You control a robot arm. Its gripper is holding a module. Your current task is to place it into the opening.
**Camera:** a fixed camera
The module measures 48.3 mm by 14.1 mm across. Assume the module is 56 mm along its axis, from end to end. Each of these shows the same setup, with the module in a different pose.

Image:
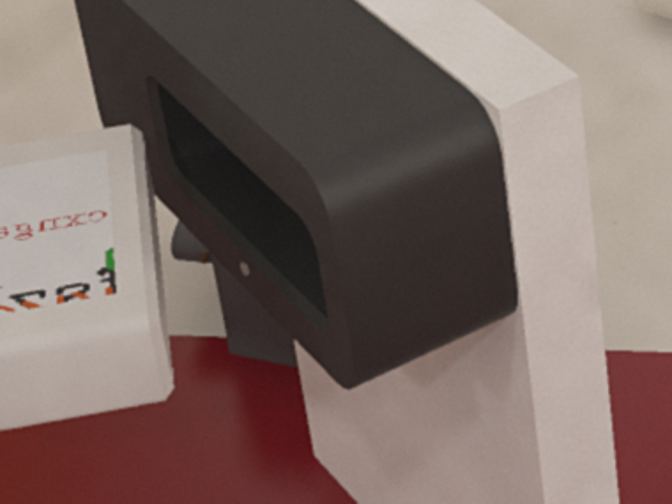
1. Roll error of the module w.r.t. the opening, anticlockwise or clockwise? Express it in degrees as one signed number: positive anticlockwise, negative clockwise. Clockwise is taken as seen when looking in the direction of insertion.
-0.8
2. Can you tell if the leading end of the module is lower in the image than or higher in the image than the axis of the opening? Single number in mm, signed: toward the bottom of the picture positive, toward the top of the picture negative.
3.0
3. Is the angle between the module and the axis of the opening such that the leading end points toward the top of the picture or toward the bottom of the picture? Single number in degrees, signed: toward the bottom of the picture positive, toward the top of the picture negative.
13.1
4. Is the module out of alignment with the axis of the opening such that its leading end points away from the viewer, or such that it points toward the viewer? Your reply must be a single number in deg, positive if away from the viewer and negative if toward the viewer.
-18.1
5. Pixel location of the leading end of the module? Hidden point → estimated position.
(157, 254)
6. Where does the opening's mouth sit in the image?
(232, 198)
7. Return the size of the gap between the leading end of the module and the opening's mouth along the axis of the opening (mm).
14.4

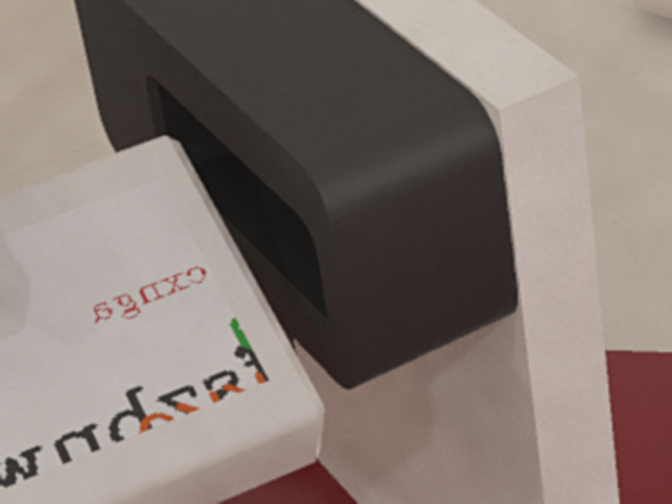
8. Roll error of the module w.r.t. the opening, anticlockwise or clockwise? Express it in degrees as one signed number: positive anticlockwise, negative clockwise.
-23.8
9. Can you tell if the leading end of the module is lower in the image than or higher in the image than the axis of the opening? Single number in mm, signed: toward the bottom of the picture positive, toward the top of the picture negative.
12.5
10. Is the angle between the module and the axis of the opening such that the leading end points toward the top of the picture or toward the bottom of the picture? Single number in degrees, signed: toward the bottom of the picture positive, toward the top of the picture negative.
2.2
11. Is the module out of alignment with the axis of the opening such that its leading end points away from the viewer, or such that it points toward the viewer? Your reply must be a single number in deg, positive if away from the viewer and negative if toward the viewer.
-3.0
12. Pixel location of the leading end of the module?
(247, 291)
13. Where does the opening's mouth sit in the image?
(232, 198)
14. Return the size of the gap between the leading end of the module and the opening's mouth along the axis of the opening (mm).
8.4

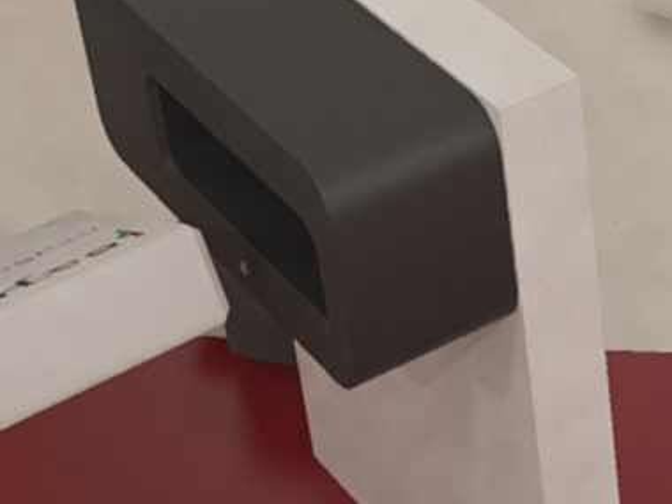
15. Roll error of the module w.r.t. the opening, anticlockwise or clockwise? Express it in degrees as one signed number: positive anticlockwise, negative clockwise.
25.0
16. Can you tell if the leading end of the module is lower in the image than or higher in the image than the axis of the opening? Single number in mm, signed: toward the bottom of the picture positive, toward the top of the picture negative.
3.6
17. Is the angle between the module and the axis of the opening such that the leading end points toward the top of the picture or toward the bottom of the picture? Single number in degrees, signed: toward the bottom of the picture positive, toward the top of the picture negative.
-1.5
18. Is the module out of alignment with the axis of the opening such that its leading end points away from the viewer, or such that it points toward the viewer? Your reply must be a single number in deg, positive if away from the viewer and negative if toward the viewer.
2.0
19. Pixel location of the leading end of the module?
(153, 259)
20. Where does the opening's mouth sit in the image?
(232, 198)
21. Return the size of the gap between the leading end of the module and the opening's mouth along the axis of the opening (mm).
14.1

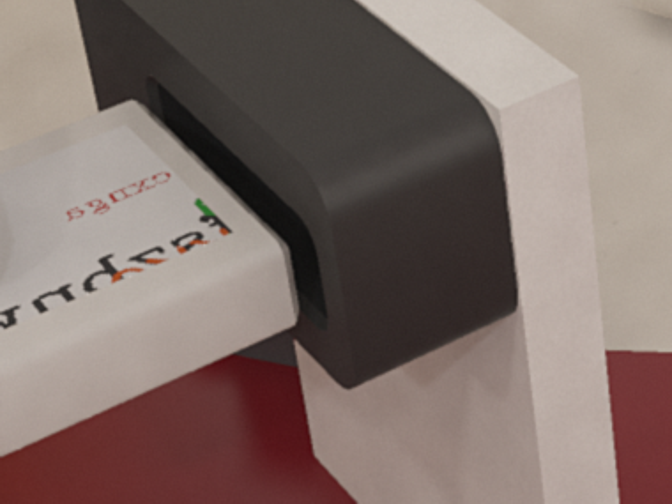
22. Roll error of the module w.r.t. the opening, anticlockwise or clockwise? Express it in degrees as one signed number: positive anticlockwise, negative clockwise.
0.0
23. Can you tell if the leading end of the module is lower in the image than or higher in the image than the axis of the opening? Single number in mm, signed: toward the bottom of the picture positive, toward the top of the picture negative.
0.0
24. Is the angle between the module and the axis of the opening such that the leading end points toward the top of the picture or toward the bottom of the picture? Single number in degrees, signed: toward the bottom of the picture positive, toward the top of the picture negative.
0.0
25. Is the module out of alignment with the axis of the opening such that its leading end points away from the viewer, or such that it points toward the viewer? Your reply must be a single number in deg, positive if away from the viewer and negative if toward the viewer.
0.0
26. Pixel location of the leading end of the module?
(218, 204)
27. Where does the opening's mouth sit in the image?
(232, 198)
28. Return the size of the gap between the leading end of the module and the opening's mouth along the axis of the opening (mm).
2.4
